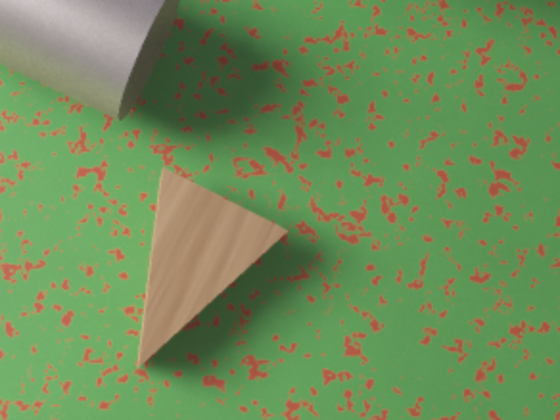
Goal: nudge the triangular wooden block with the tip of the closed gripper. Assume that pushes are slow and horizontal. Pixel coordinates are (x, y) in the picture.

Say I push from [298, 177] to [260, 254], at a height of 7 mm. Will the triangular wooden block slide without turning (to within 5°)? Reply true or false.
false
